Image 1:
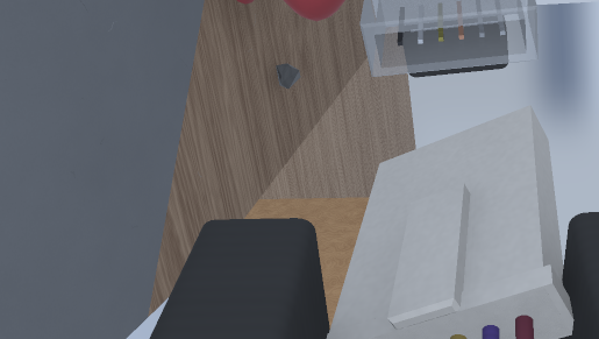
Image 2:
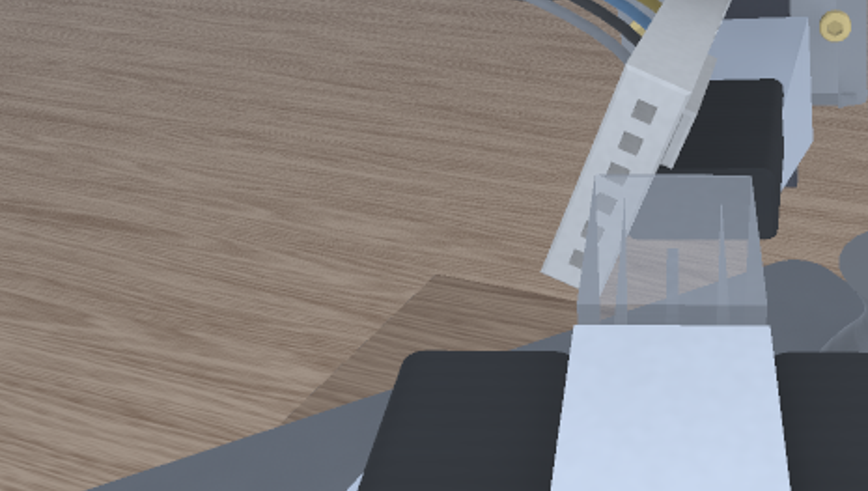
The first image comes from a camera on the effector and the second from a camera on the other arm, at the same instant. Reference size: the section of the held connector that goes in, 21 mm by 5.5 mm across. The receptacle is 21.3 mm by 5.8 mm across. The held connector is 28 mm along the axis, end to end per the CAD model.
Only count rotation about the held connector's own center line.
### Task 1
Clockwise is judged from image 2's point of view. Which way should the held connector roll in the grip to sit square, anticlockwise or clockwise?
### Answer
anticlockwise
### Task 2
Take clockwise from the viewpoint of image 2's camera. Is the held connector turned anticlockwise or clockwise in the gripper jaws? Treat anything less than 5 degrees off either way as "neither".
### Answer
clockwise
